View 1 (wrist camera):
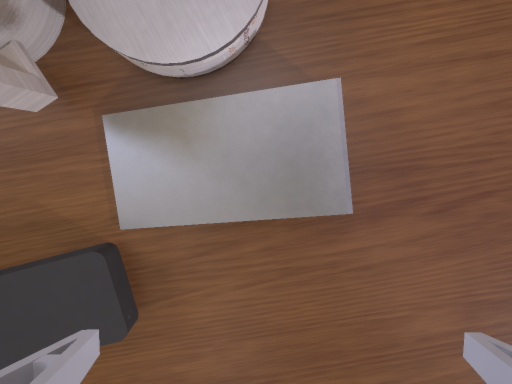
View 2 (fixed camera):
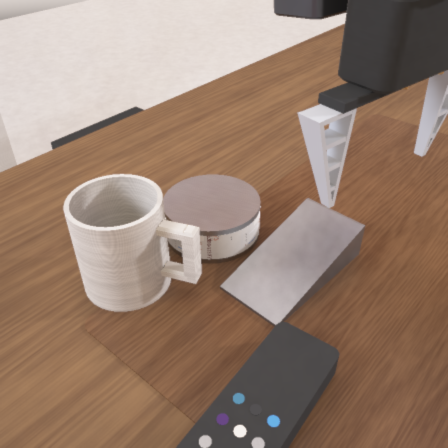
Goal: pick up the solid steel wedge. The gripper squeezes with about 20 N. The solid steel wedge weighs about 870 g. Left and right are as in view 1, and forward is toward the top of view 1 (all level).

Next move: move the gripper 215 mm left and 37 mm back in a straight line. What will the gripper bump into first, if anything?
Nothing
